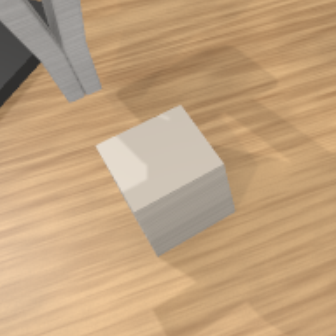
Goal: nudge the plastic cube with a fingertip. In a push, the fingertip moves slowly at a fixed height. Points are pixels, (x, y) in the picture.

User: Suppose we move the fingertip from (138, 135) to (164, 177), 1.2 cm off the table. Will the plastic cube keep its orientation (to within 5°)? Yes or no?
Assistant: Yes
